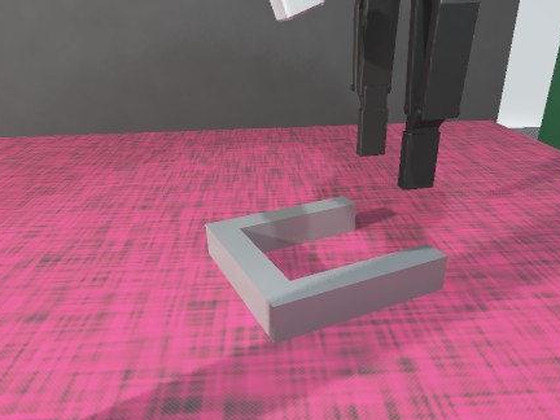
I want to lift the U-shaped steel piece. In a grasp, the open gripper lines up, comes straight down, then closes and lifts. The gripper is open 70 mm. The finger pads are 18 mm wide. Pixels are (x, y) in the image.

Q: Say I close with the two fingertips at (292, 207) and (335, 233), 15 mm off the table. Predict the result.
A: It swings in the fingers, since they grip too far from its center of mass.
